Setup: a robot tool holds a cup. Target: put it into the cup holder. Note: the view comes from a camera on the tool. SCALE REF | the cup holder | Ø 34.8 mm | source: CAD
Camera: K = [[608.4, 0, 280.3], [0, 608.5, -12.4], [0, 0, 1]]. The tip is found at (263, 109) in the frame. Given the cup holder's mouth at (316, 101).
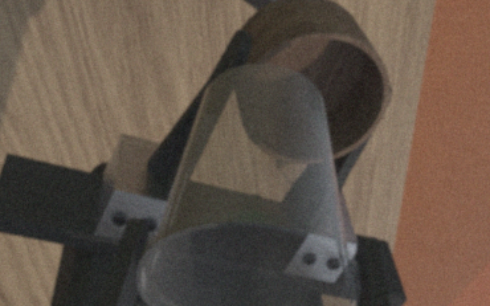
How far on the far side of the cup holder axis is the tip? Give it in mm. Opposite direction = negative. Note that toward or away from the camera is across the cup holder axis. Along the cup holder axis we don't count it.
-6.1

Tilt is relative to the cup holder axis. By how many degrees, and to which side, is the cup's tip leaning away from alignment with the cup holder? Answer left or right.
15 degrees, right

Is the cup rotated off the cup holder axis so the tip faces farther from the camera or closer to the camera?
Closer

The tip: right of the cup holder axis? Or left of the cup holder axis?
Left
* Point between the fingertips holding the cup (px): (252, 236)
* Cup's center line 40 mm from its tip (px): (249, 272)
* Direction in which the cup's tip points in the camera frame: [0.04, -0.57, 0.82]
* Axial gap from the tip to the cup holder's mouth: 4.3 mm
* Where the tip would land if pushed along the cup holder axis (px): (260, 99)
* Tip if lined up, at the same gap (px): (320, 111)
